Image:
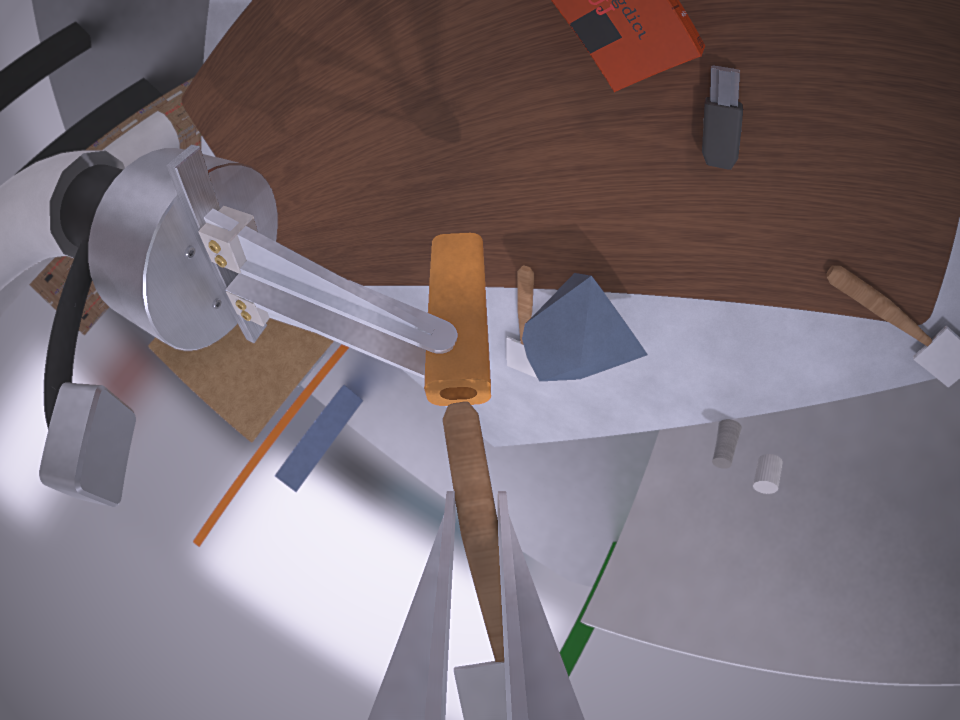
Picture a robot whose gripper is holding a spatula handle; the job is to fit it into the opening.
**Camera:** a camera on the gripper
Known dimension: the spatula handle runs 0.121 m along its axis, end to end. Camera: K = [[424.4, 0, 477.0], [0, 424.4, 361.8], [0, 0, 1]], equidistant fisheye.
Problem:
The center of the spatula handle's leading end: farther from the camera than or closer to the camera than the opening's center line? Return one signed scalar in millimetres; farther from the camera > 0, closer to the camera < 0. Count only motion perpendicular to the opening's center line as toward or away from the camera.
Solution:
-4
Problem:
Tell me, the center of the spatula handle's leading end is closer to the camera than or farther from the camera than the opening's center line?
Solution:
closer
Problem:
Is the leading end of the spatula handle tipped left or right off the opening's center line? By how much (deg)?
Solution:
8° left
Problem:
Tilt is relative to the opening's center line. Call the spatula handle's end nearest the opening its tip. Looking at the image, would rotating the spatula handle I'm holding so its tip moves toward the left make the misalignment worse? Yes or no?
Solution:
Yes
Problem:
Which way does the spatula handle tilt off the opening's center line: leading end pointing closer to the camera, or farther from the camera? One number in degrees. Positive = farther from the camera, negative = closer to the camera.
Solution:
-11
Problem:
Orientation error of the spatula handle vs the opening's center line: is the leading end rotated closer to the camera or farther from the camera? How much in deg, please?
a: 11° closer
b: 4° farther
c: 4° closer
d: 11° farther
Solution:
a
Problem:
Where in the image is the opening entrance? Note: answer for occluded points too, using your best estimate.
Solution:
(458, 393)
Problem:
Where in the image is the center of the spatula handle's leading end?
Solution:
(458, 404)
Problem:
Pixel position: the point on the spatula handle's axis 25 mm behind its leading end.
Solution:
(471, 482)
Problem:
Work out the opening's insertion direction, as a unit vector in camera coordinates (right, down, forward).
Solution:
[-0.03, -0.84, 0.55]
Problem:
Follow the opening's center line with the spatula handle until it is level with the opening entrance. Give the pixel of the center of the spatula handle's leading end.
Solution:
(458, 387)
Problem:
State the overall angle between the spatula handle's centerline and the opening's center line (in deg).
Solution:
14
